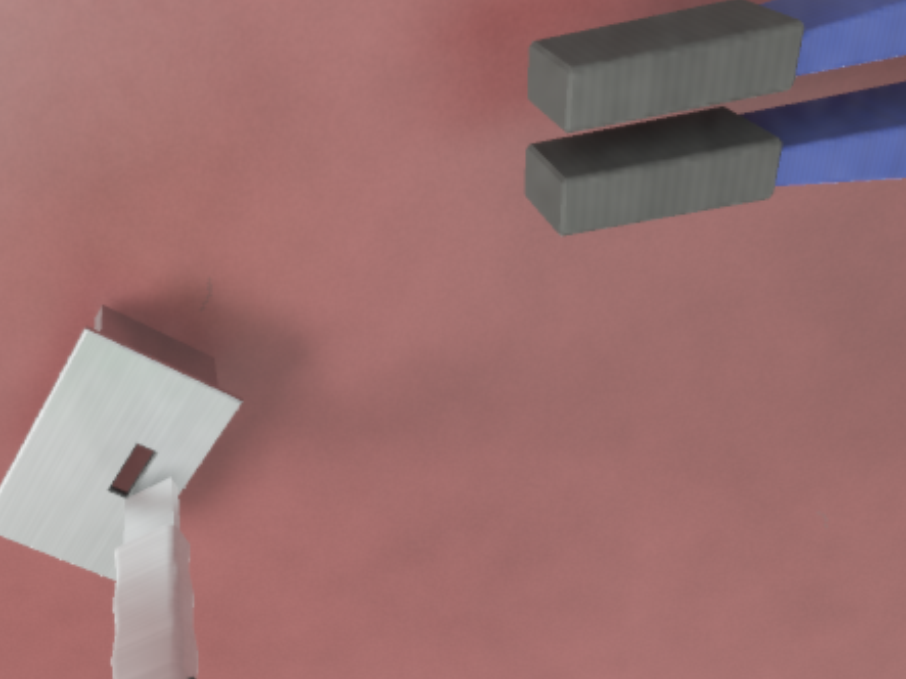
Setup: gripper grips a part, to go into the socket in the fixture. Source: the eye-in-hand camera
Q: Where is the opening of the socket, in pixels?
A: (132, 471)

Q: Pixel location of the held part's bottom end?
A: (151, 492)

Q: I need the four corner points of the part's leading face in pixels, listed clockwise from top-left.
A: (126, 498), (170, 477), (176, 485), (132, 506)

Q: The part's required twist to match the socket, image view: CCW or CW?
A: CCW

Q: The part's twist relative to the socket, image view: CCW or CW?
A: CW

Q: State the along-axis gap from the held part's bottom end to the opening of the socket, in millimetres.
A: 1

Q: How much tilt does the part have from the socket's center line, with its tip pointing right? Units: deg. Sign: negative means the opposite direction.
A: -0.3

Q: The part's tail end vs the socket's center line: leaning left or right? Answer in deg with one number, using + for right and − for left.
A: 0.3

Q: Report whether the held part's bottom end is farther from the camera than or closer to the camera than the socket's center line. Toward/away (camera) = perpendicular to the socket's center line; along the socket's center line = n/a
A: farther

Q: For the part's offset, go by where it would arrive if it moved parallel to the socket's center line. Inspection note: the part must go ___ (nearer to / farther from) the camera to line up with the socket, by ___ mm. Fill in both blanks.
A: Nearer to, 4 mm

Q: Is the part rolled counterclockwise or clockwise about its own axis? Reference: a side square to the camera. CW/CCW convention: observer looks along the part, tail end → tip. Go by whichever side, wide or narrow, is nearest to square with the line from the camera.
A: counterclockwise

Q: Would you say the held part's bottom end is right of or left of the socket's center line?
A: right

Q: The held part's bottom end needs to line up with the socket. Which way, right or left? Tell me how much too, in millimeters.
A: 3 mm left

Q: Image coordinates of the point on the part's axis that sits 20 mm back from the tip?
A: (152, 561)

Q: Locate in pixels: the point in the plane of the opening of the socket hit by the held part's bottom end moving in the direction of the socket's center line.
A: (150, 488)
